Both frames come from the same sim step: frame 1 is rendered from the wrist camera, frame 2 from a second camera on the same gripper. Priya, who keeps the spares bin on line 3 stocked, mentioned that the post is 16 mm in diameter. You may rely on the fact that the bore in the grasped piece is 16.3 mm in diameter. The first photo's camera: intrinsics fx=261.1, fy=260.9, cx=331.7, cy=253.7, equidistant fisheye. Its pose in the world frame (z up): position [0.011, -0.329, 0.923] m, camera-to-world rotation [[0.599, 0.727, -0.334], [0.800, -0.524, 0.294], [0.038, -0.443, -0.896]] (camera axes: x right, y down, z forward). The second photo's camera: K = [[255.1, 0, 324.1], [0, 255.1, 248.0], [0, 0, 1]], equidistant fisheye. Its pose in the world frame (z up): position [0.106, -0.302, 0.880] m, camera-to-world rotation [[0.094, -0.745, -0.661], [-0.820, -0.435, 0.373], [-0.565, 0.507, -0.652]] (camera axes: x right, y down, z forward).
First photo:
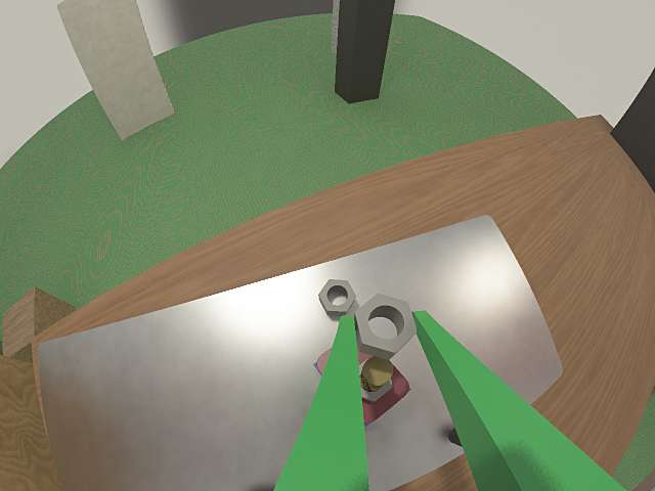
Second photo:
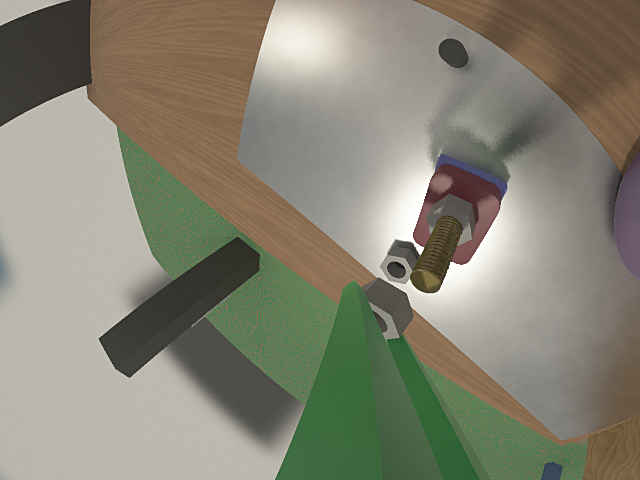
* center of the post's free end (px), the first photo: (378, 370)
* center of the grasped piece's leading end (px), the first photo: (380, 332)
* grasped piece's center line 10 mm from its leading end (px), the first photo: (384, 324)
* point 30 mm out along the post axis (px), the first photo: (385, 358)
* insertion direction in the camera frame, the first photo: [0.06, 0.56, 0.83]
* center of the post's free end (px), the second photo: (424, 282)
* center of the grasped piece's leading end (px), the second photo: (388, 300)
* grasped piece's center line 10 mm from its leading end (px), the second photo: (377, 314)
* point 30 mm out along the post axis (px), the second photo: (396, 336)
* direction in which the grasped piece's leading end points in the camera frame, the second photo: [0.65, -0.57, 0.50]
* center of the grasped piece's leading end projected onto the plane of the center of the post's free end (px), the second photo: (396, 286)
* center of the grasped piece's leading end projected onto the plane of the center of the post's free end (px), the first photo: (378, 337)

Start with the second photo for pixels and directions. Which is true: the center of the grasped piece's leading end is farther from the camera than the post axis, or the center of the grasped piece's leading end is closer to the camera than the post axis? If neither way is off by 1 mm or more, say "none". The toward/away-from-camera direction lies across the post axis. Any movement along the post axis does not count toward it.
farther

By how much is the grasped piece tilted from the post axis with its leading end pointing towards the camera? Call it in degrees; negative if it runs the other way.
-1

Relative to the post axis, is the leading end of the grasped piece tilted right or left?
right

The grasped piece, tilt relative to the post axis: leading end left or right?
right

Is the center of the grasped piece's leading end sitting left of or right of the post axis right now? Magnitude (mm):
left, 11.2 mm

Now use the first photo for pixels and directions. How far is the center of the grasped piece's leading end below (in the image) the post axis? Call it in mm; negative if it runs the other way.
-17.3

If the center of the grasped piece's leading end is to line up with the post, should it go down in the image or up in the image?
down

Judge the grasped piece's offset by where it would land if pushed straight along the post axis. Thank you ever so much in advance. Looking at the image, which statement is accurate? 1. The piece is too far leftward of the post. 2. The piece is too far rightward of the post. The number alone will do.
2

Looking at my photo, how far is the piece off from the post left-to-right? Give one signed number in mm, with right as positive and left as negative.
+1.4 mm

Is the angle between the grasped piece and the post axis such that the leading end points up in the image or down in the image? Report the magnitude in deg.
down, 3°
